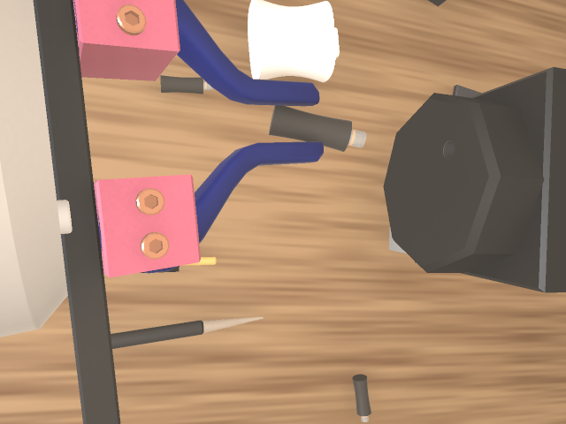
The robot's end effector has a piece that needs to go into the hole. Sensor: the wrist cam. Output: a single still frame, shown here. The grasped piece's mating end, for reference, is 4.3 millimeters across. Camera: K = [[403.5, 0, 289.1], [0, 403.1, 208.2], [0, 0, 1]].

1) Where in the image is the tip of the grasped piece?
(363, 140)
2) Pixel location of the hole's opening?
(448, 149)
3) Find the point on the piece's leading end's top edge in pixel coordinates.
(365, 132)
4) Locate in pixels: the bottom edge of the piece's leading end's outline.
(361, 148)
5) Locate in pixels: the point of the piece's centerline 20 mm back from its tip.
(289, 123)
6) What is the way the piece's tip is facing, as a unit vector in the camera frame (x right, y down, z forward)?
[0.97, 0.20, 0.13]
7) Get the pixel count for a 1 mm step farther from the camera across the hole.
2.3
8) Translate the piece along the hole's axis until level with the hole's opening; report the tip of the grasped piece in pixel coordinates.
(446, 148)
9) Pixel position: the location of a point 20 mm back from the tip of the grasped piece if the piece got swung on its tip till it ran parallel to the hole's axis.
(290, 133)
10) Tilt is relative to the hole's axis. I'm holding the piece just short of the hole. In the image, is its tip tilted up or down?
Down
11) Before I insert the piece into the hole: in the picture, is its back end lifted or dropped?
Lifted
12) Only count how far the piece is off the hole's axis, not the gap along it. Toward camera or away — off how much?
1.1 mm away from the camera.
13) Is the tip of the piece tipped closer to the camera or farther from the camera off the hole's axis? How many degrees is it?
Closer, 10°
